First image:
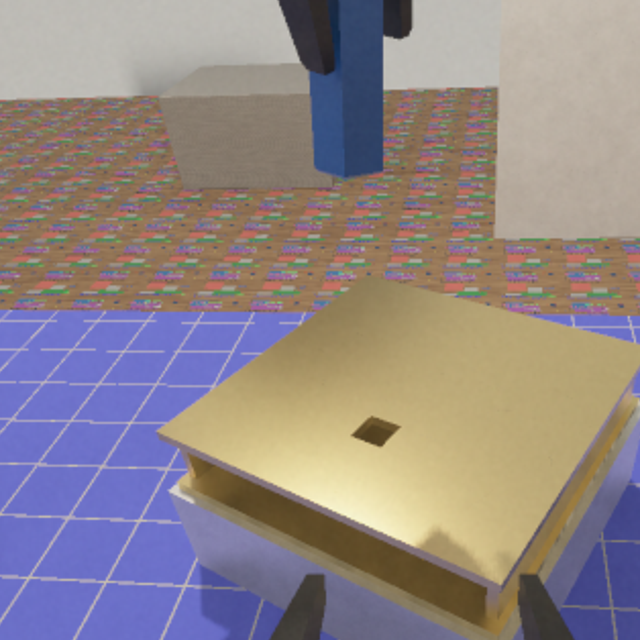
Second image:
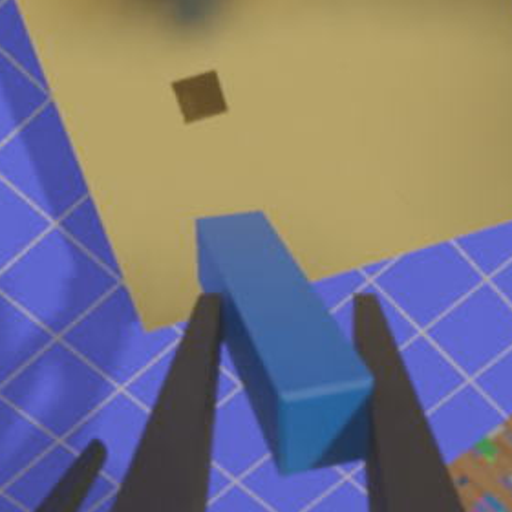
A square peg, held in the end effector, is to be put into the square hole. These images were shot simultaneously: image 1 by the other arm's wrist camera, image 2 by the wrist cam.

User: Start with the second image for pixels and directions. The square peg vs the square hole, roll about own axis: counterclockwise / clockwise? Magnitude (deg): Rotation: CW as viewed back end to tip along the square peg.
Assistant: clockwise, 15°
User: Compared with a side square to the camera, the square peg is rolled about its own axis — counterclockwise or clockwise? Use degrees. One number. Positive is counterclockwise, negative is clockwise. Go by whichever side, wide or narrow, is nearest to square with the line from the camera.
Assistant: -23
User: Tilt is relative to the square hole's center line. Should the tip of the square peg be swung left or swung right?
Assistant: It should be swung right.
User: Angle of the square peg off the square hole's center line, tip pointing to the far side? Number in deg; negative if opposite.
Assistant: +1
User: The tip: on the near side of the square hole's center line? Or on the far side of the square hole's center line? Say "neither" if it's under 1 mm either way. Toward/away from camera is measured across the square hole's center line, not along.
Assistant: neither
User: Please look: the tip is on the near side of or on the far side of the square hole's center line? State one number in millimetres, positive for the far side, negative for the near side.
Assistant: 0
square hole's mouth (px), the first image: (375, 431)
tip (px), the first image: (349, 172)
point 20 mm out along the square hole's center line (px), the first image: (368, 369)
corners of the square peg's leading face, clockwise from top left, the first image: (318, 171), (352, 166), (379, 173), (345, 179)
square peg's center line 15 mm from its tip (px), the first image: (346, 87)
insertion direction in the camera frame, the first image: [0.05, 0.73, 0.68]
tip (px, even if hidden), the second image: (228, 243)
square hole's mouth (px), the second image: (199, 97)
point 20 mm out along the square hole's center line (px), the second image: (205, 129)
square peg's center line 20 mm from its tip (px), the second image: (263, 309)
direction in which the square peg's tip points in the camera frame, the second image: [-0.28, -0.31, 0.91]
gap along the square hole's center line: 68 mm
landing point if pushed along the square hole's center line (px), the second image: (203, 98)
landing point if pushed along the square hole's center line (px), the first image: (379, 430)
